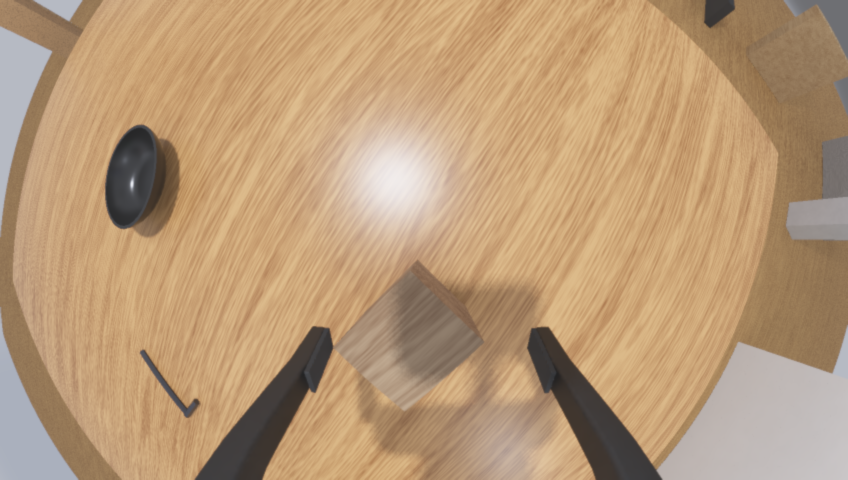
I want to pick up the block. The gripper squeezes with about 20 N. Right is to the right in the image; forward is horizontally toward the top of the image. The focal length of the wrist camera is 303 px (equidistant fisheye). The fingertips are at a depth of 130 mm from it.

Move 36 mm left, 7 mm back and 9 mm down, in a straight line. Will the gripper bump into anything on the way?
Yes.

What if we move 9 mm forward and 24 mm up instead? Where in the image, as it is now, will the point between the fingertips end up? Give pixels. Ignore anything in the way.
(430, 341)

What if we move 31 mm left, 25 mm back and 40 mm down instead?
(378, 357)

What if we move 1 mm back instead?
(430, 344)

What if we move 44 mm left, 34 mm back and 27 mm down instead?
(352, 377)
